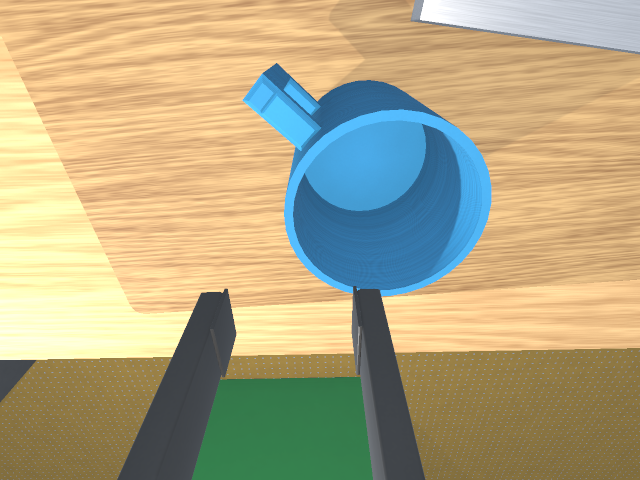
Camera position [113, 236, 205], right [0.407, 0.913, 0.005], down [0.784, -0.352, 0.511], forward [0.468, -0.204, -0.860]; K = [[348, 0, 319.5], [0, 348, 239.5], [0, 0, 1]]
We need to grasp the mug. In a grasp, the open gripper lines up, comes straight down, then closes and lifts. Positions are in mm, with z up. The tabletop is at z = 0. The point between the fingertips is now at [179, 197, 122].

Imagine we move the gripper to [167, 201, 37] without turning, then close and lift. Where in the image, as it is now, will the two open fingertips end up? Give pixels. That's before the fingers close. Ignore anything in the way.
[260, 178] and [335, 176]

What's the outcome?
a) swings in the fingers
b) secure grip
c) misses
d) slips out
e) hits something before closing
b
